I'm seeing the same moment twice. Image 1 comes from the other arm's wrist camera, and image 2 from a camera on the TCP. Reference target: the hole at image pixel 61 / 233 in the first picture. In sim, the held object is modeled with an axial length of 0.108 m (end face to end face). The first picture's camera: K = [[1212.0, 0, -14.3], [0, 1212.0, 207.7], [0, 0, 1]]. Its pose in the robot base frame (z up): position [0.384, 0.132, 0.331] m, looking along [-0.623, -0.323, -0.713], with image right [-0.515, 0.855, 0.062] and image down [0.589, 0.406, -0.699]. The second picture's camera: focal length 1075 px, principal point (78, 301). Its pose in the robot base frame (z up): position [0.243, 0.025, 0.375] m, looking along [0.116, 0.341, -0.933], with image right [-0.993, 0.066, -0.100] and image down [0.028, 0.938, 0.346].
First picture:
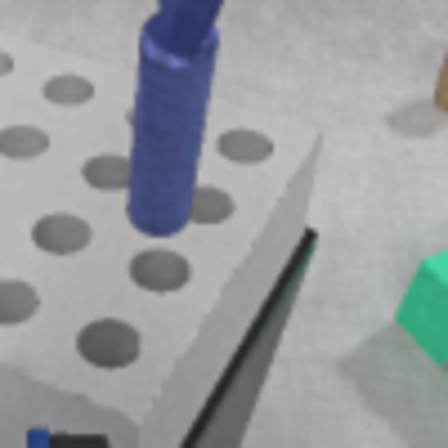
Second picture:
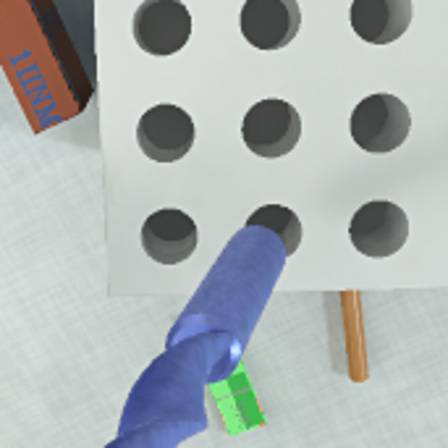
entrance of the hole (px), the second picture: (271, 128)
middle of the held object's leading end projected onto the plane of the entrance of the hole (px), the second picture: (252, 236)
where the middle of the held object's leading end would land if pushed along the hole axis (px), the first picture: (152, 284)
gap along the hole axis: 18.2 mm
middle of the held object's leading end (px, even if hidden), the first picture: (158, 213)
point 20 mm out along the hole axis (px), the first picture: (61, 155)
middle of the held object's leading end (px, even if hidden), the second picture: (256, 252)
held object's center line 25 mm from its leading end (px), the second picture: (231, 297)
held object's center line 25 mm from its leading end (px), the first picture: (168, 129)
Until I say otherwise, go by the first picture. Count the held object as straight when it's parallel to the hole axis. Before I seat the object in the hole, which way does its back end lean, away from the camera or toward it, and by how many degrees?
Toward the camera, by 14.6 degrees.
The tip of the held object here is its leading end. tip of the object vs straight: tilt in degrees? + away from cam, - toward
+14.6°
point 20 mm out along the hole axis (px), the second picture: (278, 136)
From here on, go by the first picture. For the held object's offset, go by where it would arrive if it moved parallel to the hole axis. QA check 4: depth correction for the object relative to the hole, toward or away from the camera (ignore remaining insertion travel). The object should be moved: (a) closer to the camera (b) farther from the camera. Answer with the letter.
b
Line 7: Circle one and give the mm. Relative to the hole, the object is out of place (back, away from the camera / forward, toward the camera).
Forward, toward the camera, 13.2 mm
